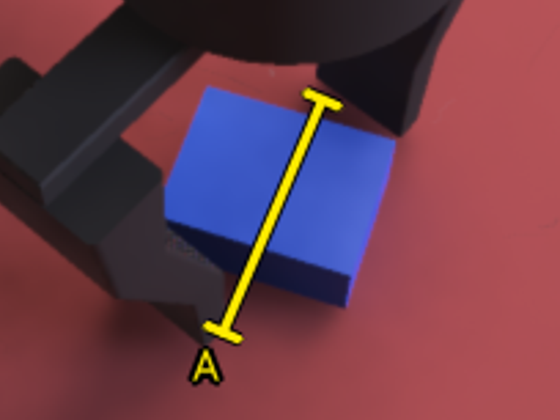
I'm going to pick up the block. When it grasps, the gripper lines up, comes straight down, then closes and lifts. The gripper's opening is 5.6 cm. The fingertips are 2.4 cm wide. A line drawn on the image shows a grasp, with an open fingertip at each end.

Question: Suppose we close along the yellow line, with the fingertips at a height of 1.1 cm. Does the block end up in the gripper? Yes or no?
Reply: Yes
